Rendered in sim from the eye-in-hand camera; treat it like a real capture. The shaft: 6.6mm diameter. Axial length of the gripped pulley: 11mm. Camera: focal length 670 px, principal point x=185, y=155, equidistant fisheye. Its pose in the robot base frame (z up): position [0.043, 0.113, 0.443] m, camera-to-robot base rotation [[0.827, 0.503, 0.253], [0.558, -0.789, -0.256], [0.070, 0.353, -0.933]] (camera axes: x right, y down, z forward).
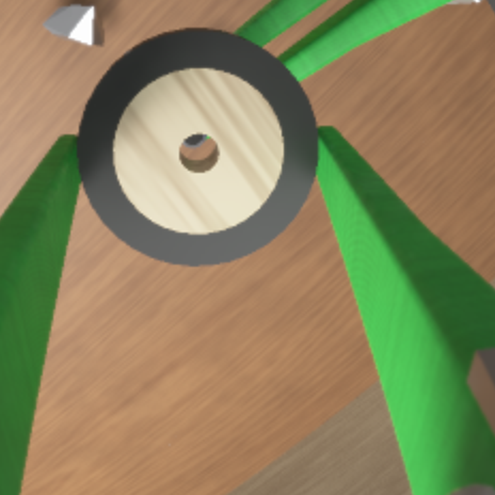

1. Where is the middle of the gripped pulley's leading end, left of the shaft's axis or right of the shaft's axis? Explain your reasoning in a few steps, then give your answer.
Leading end at x=196, y=141, shaft at x=192, y=134
Gap along the axis ≈ 1.1 mm
Pushed straight on, it lands at x=196, y=140
Its miss has a component of 3.8 px right
Scale that way ≈ 4.34 px/mm
Offset = 3.8 / 4.34 = 0.9 mm
=> Right
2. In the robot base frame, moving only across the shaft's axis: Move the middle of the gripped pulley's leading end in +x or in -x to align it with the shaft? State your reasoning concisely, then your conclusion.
Move right ≈ -0.9 mm, along [0.83, 0.56, 0.07]
Move down in the image ≈ -1.4 mm, along [0.55, -0.83, 0.14]
x: -0.9 × 0.83 + -1.4 × 0.55 = -1.5 mm
=> -x
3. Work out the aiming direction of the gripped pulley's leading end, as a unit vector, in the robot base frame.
[0.09, -0.07, -0.99]
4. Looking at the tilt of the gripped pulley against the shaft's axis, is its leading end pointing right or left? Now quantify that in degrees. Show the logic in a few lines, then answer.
Leading end at x=196, y=141
10 mm back along its center line: x=198, y=152
If it were straight, that would be at x=197, y=151
The difference has a component of 1.4 px right
At about 4.66 px/mm, that's 1.4 / 4.66 = 0.3 mm
Its rear end leans asin(0.3 / 10) = 2° that way, so its leading end points left
=> Left, 2 degrees
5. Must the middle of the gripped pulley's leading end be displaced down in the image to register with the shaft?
No
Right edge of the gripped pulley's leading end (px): x=308, y=141
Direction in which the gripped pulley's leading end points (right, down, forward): [-0.03, -0.24, 0.97]
